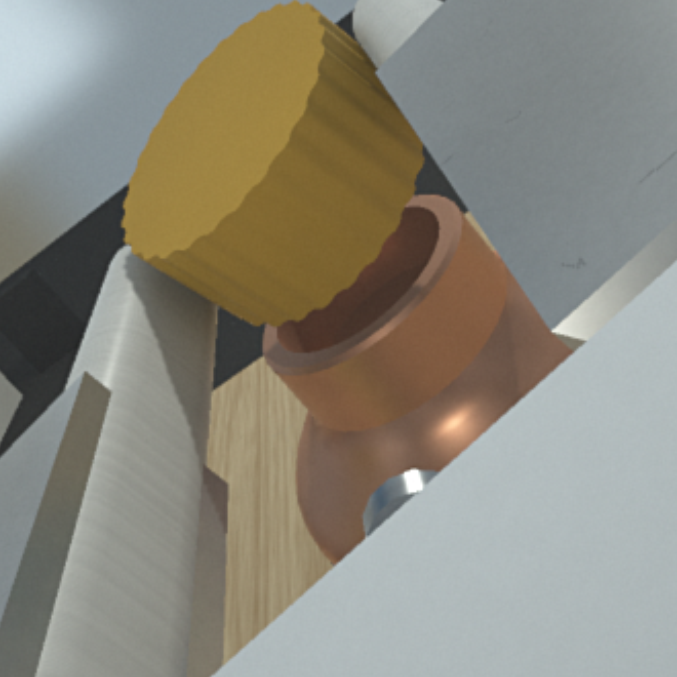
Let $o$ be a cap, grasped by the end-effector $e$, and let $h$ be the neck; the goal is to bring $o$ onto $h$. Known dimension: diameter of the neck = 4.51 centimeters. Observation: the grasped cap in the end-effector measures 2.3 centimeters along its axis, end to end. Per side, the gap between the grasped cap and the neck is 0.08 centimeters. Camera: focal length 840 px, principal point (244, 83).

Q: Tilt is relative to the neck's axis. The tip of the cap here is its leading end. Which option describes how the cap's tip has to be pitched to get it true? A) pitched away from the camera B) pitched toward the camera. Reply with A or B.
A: B
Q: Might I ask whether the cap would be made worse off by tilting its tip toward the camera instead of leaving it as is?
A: No
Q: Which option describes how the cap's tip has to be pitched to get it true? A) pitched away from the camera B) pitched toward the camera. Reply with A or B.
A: B
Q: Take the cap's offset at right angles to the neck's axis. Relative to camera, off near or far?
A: Near
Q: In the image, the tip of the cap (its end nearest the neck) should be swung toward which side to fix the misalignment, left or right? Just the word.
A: left
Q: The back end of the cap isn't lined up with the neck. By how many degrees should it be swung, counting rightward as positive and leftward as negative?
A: +13°
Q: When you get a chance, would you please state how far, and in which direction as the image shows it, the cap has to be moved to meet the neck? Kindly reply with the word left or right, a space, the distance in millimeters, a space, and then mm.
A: left 3.9 mm
